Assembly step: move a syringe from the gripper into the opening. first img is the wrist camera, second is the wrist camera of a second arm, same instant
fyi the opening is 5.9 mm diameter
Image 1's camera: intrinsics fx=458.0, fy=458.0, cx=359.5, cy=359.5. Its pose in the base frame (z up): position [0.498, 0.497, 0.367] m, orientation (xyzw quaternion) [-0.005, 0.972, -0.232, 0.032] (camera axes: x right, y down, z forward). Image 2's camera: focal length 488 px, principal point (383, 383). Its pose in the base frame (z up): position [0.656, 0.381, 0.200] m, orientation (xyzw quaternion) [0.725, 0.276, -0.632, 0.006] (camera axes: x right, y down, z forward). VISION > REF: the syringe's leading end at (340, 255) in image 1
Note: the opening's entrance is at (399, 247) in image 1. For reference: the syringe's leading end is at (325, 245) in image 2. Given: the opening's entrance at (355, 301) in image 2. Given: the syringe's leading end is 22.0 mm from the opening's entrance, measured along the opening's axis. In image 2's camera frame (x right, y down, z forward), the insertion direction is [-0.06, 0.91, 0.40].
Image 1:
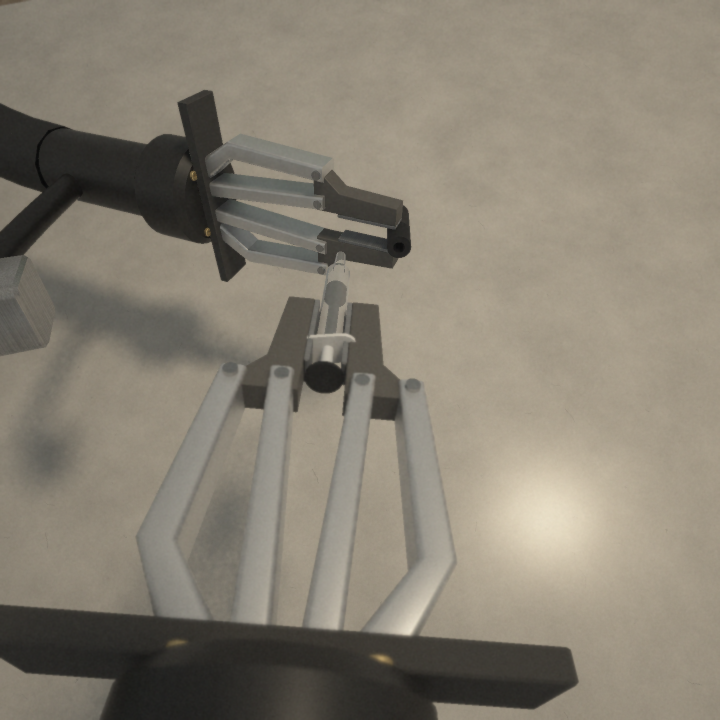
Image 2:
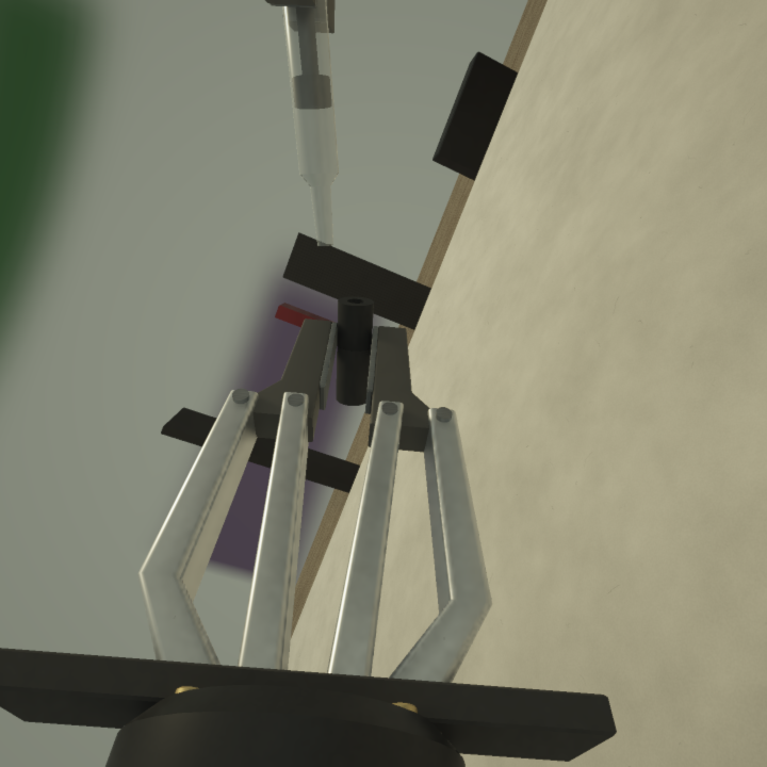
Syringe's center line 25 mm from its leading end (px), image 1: (337, 281)
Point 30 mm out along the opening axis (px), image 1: (400, 280)
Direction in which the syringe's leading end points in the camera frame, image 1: [0.03, -0.61, 0.79]
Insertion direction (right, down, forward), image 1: [0.04, -0.69, 0.73]
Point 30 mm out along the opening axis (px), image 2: (359, 207)
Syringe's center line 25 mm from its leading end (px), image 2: (316, 141)
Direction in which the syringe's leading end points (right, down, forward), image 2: [0.04, 0.92, 0.39]
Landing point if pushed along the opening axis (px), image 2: (324, 323)
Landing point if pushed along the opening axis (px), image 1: (344, 232)
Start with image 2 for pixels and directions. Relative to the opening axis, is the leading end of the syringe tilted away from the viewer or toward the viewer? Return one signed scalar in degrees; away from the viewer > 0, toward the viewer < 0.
-1.4
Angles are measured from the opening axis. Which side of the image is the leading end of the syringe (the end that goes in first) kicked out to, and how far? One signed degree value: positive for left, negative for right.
-5.8°
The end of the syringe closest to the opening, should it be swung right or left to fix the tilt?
It should be swung left.
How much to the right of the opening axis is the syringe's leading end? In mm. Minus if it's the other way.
-9.4
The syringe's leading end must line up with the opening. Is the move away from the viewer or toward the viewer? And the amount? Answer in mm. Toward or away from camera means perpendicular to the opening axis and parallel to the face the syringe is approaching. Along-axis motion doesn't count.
Away, 27.1 mm
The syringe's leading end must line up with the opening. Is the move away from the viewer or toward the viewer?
Away
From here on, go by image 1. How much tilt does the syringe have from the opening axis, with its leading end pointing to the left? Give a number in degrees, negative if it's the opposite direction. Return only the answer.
0.8
